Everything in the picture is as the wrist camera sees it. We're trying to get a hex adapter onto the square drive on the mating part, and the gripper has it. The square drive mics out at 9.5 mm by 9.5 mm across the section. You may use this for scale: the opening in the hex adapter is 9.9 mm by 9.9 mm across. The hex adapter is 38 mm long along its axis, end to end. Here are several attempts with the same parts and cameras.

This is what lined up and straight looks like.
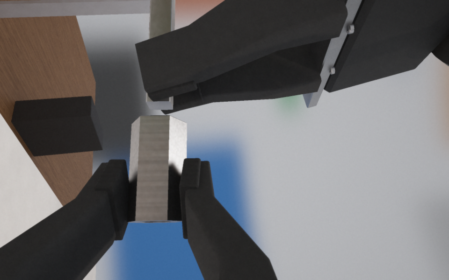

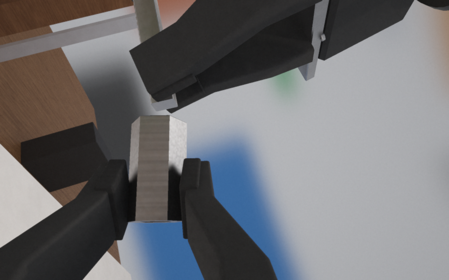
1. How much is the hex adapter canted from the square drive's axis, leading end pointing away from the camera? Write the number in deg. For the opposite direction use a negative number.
-2

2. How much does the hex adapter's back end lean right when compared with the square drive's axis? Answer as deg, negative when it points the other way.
-11
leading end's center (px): (159, 122)
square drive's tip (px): (164, 105)
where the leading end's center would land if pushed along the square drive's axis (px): (155, 103)

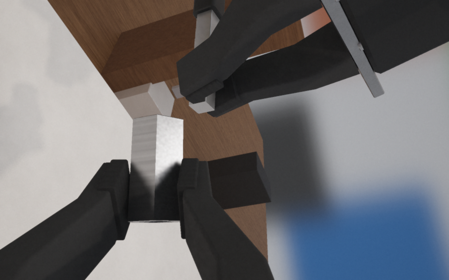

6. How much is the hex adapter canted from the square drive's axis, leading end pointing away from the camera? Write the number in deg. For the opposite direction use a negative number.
-8

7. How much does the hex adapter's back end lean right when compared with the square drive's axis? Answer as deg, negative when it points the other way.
+5
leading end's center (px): (159, 122)
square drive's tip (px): (201, 107)
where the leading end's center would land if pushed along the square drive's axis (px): (165, 77)

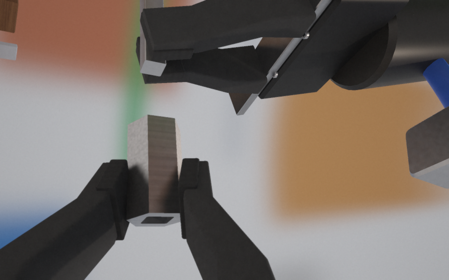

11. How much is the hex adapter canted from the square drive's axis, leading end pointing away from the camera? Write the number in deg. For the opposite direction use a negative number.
0

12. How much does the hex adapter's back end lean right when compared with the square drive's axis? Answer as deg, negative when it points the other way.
0
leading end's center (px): (154, 127)
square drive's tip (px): (153, 68)
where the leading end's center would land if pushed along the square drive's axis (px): (153, 68)

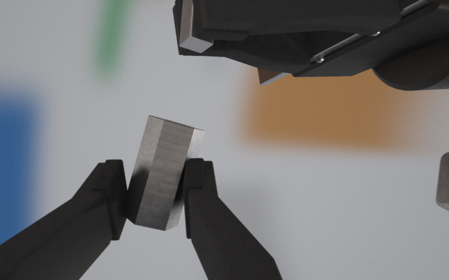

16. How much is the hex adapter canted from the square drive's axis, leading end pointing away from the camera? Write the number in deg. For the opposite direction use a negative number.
-15

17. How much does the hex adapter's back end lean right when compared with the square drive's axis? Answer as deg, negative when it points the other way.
-12
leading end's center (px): (177, 122)
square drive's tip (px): (196, 45)
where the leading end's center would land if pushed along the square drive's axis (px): (182, 55)

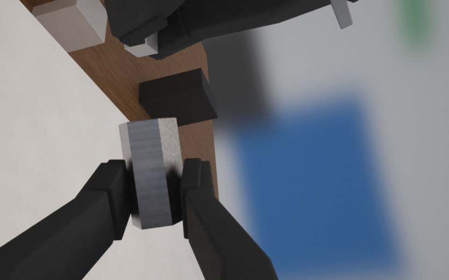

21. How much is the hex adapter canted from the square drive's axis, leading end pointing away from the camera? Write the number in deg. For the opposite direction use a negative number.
-10

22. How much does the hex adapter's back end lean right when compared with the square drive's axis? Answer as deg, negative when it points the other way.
+7
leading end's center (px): (147, 120)
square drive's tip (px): (141, 50)
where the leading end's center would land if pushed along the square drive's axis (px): (146, 51)

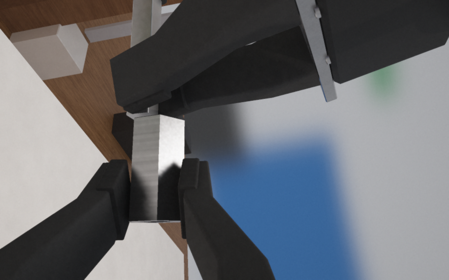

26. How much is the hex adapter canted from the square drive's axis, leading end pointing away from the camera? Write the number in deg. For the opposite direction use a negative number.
0

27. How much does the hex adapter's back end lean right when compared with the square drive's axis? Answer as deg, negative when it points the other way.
0
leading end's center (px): (159, 122)
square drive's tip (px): (142, 117)
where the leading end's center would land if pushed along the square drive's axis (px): (159, 115)

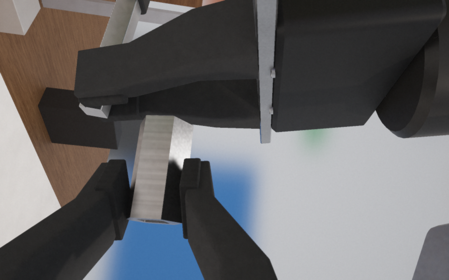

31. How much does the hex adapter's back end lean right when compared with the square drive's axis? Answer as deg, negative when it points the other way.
+6
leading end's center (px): (166, 124)
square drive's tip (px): (93, 112)
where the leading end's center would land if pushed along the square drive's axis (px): (167, 121)
